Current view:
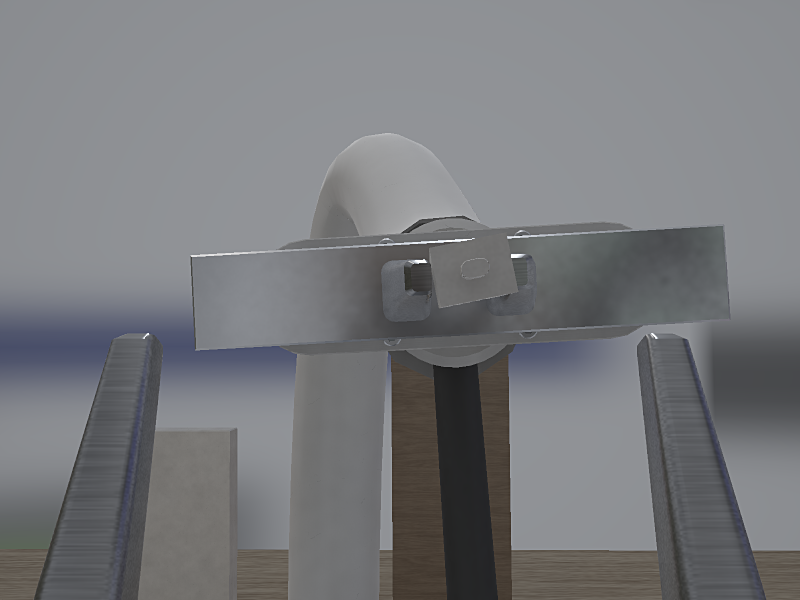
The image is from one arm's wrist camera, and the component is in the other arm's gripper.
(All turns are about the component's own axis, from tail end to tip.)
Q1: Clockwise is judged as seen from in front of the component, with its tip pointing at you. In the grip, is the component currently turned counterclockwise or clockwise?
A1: counterclockwise
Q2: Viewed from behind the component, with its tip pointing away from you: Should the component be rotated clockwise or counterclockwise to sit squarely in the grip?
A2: counterclockwise
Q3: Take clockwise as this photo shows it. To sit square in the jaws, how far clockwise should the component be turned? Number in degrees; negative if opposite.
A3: +8
